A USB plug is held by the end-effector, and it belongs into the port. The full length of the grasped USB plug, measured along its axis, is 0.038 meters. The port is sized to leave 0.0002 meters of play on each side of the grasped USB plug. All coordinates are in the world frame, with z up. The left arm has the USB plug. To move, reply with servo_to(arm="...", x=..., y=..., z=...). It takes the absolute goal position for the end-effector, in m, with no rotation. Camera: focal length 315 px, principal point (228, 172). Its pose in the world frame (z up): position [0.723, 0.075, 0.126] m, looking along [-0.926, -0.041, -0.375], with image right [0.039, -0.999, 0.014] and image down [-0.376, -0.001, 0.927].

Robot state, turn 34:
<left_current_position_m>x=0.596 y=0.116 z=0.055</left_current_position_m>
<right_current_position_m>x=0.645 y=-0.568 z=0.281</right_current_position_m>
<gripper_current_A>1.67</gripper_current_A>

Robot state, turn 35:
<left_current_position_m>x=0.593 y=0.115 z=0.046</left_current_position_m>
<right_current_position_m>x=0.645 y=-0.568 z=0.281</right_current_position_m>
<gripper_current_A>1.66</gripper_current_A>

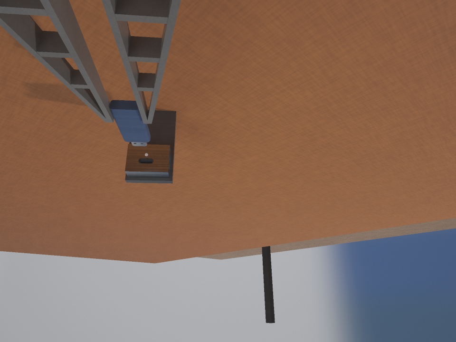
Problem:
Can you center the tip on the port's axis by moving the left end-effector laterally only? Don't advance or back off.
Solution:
servo_to(arm="left", x=0.593, y=0.115, z=0.046)
